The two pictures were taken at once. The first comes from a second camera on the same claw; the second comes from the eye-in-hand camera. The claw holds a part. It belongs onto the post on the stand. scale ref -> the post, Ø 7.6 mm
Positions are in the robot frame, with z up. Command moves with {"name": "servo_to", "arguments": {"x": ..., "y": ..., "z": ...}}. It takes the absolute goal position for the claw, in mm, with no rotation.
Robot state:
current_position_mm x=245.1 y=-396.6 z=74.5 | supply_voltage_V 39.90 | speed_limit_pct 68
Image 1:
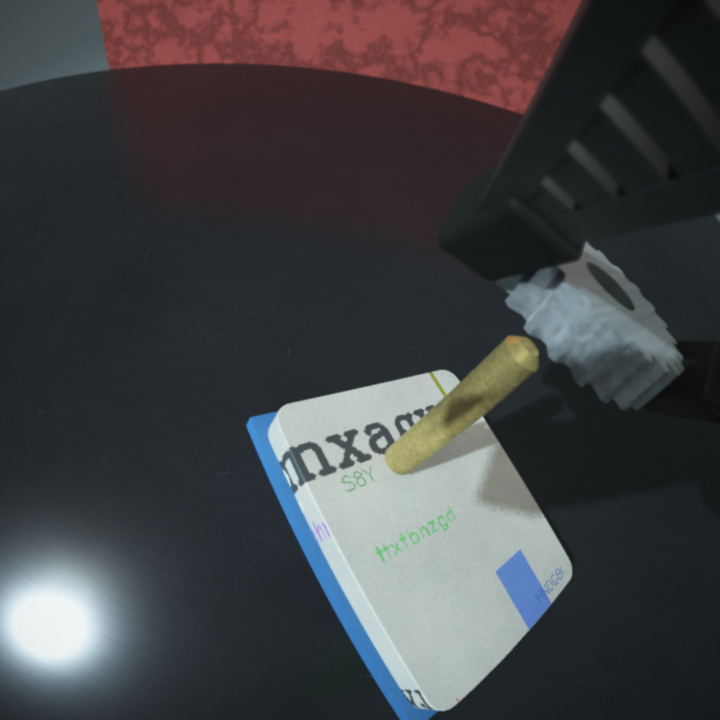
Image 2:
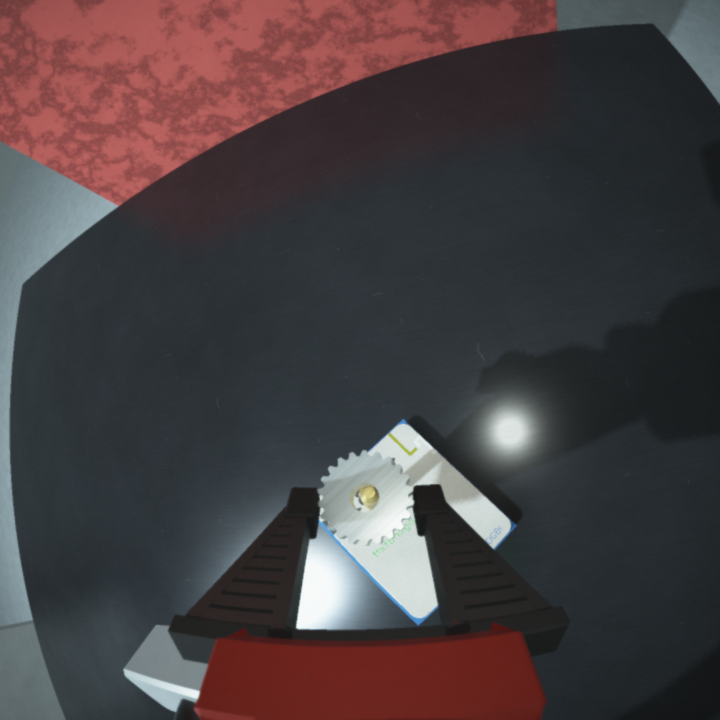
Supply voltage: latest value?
39.90 V
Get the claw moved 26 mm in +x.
{"name": "servo_to", "arguments": {"x": 271.1, "y": -396.6, "z": 74.5}}
